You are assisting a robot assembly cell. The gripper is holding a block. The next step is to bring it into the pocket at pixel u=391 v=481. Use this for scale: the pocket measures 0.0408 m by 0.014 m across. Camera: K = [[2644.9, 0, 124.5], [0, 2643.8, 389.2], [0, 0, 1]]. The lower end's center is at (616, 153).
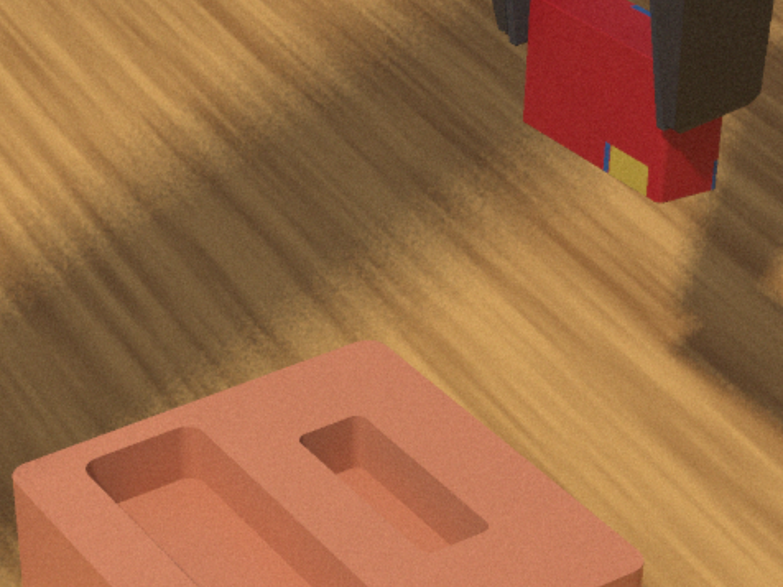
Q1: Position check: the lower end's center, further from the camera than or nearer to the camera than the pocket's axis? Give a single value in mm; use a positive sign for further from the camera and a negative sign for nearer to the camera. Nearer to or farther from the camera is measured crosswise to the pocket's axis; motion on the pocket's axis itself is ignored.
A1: +26.2
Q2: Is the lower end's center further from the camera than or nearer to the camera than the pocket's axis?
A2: further
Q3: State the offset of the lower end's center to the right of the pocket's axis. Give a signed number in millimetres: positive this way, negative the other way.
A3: +36.2
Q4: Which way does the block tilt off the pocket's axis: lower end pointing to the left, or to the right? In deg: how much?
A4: left, 1.1°
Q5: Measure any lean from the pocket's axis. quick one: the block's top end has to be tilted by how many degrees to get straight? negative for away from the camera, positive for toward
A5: +5.0°
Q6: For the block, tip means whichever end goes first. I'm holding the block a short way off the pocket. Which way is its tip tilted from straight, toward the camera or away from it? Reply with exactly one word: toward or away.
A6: toward
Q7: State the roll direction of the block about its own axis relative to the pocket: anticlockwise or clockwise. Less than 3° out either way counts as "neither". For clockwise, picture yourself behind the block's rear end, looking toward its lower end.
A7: neither
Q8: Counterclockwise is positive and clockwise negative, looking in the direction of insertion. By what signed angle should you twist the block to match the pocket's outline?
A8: +2.1°
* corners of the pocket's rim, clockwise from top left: (294, 437), (359, 413), (493, 527), (425, 555)
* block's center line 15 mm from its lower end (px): (623, 71)
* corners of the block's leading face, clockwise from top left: (519, 120), (578, 106), (718, 189), (657, 205)
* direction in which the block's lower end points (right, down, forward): [0.02, 0.87, 0.49]
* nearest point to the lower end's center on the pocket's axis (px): (393, 227)
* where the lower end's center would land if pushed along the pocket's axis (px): (600, 404)
